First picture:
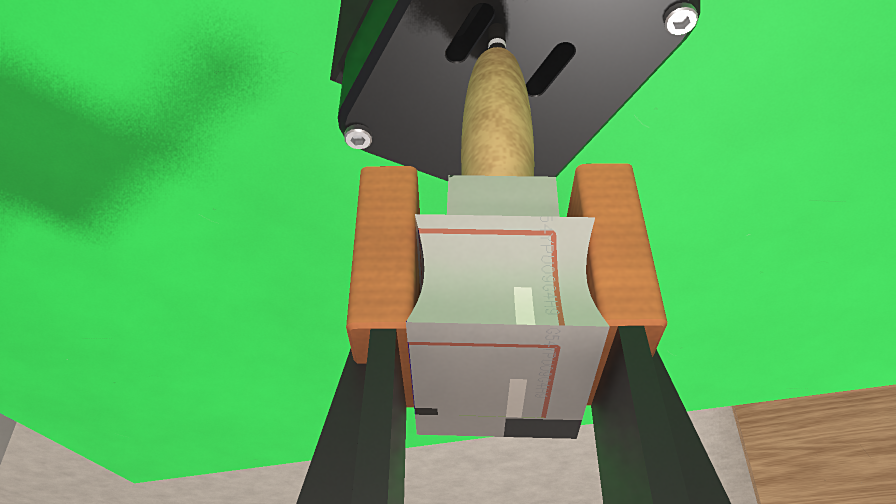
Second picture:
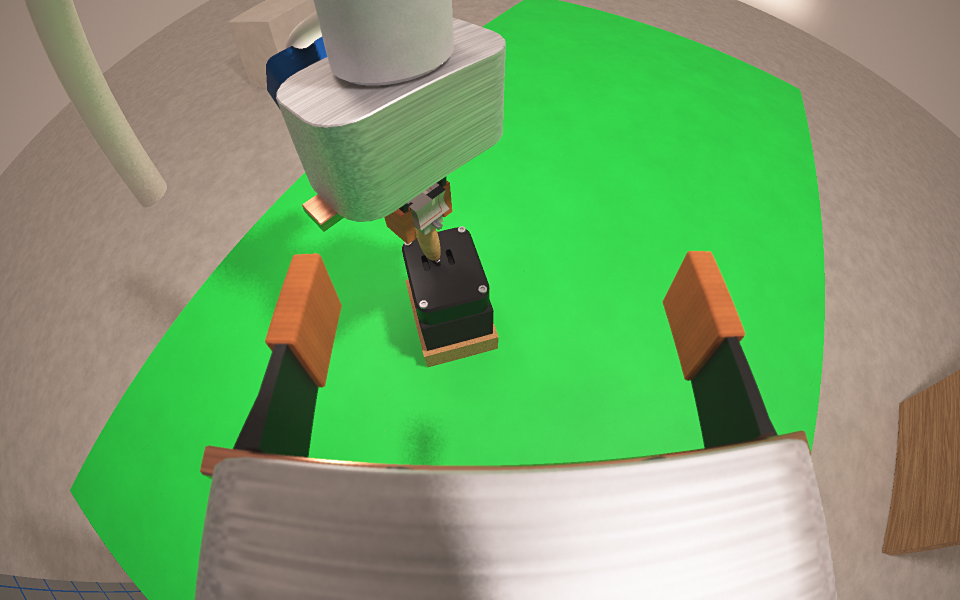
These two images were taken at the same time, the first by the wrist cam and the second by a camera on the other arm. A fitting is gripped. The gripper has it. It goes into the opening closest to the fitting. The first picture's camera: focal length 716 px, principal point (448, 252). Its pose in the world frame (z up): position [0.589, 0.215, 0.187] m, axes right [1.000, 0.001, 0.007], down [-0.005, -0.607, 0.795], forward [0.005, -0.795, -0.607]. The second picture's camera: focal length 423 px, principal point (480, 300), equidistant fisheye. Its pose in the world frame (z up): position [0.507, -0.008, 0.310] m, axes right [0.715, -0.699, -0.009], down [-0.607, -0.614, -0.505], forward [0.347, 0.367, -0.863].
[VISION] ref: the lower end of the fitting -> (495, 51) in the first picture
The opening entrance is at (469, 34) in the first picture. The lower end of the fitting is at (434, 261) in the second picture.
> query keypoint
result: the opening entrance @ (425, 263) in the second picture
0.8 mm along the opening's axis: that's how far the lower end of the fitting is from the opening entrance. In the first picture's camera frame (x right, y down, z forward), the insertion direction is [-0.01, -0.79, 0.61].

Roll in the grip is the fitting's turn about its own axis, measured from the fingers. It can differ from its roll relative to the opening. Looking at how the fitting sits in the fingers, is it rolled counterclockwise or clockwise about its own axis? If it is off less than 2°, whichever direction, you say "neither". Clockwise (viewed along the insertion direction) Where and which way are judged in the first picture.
neither
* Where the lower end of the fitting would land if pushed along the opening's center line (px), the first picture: (495, 49)

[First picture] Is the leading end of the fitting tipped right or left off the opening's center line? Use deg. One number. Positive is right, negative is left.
2

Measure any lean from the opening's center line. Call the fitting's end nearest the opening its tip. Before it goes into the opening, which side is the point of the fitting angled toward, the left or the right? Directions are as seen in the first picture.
It's angled toward the right.
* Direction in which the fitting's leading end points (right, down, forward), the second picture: [0.07, 0.50, 0.86]

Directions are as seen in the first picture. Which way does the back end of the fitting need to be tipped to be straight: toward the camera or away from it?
The back end needs to be tipped away from the camera.

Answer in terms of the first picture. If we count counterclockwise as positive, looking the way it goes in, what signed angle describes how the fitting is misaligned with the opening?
29°
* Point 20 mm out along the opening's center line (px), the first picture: (472, 110)
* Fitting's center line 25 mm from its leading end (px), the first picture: (497, 145)

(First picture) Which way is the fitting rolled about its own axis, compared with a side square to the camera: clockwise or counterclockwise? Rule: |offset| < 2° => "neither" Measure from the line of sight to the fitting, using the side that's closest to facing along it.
Clockwise
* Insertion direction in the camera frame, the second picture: [0.01, 0.50, 0.86]
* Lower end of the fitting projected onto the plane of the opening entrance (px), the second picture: (434, 261)
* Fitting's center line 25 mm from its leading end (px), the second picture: (427, 237)
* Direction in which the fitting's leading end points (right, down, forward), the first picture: [0.03, -0.77, 0.64]
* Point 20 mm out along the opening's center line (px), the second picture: (422, 244)

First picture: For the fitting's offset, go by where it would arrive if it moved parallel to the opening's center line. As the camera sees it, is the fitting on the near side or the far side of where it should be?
the far side

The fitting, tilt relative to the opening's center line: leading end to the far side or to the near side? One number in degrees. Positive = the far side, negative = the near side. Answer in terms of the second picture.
-1

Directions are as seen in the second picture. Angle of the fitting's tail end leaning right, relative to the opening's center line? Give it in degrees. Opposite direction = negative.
-3
